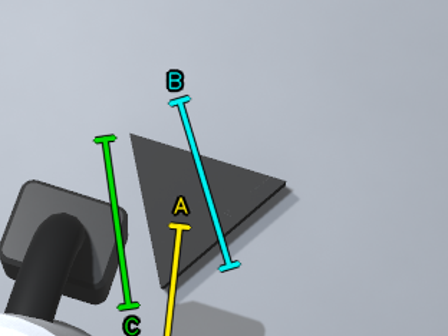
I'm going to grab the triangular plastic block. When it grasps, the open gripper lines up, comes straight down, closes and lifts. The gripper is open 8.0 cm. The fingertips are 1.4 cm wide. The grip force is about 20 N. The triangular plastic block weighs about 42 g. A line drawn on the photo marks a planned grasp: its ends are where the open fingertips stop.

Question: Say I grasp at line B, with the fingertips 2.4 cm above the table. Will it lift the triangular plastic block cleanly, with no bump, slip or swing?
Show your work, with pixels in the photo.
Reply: Open fingertips: (179, 101) and (229, 266)
Way in: clear.
Between the pads: nothing. They close 0.5 cm short of it.
Answer: No
